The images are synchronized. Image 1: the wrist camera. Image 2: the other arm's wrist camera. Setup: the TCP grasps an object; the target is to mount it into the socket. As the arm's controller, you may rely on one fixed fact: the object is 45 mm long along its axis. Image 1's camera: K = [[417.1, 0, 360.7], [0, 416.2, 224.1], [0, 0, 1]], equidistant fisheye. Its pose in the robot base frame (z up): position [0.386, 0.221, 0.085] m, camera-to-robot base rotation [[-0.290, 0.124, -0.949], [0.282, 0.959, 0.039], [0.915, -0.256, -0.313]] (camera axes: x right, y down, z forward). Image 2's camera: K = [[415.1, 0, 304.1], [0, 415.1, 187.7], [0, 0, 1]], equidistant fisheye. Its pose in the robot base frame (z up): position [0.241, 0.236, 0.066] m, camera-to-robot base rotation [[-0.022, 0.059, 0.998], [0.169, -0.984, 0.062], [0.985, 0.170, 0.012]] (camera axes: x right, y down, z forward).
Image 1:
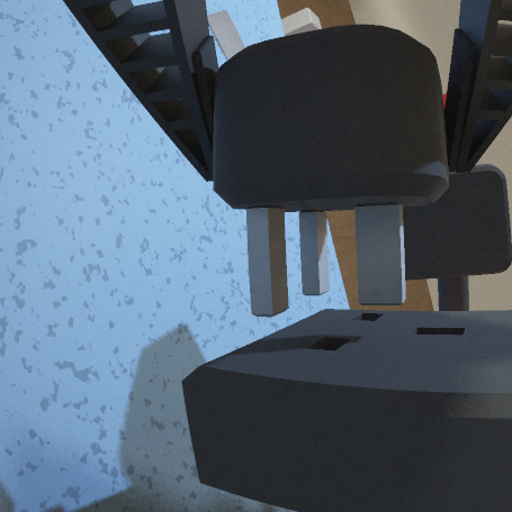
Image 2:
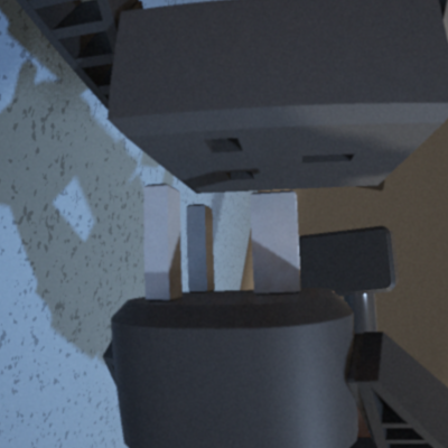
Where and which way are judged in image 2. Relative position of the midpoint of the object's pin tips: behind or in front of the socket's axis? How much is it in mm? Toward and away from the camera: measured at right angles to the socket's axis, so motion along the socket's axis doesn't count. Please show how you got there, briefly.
Image 2: tip at (232, 194), socket at (286, 160)
Image 1: tip at (343, 303), socket at (399, 330)
Let g be the gap along the axis, d the offset away from image 2's camera, and s the offset to the right in image 2
s ≈ -9.9 mm
In image 2 it looks 5.8 mm out along the axis: 0.97 g + 0.25 d + 0.02 s = 5.8
In image 1 it looks 5.2 mm out along the axis: 0.97 g - 0.23 d - 0.07 s = 5.2
Solving: g = 5.4 mm, d = 3.1 mm
Answer: 3.1 mm behind

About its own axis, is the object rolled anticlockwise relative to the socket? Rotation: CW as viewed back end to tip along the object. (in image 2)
Yes

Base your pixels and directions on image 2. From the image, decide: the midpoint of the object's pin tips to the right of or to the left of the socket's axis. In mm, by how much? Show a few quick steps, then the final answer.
Tip at (232, 194), socket at (286, 160)
Gap along the axis ≈ 5.4 mm
Pushed straight in, it lands at (232, 166)
Its miss has a component of 54.0 px to the left
Scale that way ≈ 5.48 px/mm
Offset = 54.0 / 5.48 = 9.9 mm
Answer: 9.9 mm left

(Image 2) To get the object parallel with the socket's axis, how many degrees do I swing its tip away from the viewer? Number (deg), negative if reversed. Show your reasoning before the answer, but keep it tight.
Tip at (232, 194)
30 mm back along its center line: (240, 358)
If it were straight, that would be at (240, 358)
The difference has a component of 0.0 px toward the viewer
At about 1.23 px/mm, that's 0.0 / 1.23 = 0.0 mm
Its back end leans asin(0.0 / 30) = 0° that way
Answer: 0
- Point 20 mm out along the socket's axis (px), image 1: (395, 223)
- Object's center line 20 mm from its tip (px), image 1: (338, 196)
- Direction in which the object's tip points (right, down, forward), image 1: [0.04, 1.00, -0.01]
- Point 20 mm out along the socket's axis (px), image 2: (291, 273)
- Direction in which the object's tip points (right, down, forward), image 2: [-0.05, -0.98, 0.18]
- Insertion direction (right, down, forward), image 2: [-0.05, -0.98, 0.18]
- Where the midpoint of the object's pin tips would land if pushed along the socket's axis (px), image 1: (344, 331)
